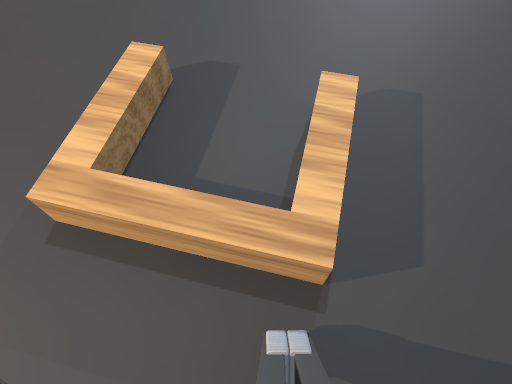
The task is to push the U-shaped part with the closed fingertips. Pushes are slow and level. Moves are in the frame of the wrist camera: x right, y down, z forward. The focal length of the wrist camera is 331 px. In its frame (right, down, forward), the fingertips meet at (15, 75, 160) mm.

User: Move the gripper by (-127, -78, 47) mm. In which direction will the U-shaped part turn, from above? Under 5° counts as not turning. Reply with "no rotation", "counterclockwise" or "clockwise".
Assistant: clockwise

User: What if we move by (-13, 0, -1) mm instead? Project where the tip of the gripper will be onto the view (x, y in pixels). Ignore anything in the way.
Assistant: (259, 348)
